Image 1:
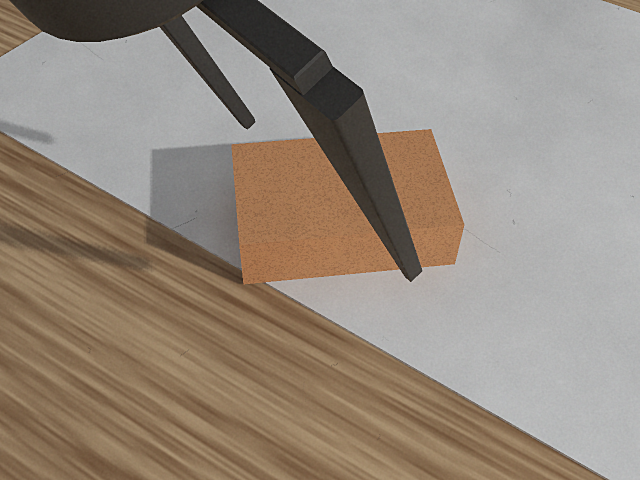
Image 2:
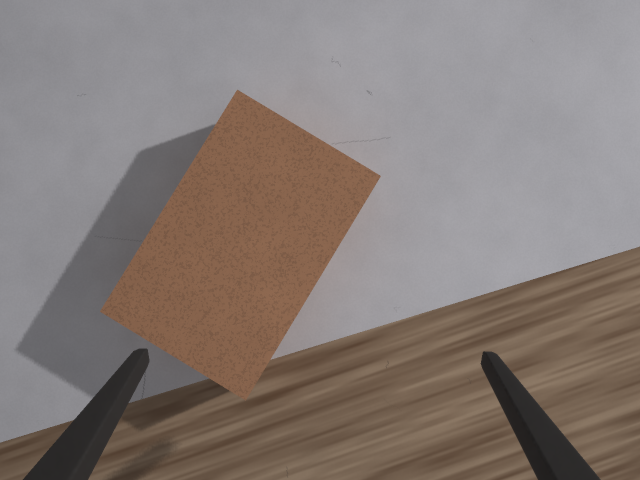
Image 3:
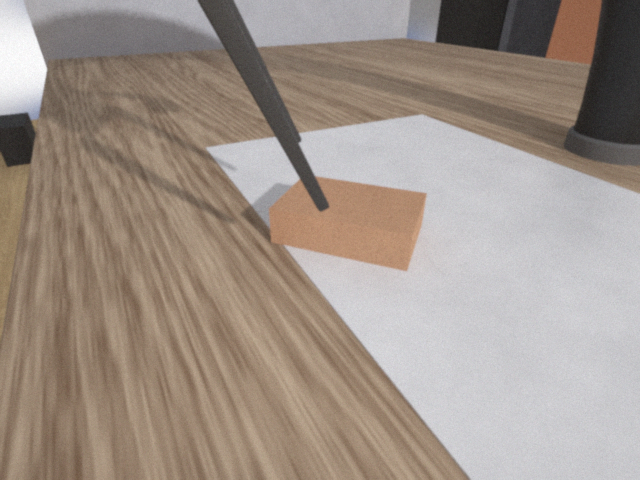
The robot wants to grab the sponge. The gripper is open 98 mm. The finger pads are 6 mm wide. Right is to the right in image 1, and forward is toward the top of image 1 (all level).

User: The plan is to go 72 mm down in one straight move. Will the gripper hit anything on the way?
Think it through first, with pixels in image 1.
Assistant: Path of the gripper's tip: (324, 192) to (321, 302)
Height above the table: 65 mm to -6 mm
After 37 mm, a finger hits the sponge at (249, 189).
Answer: Yes
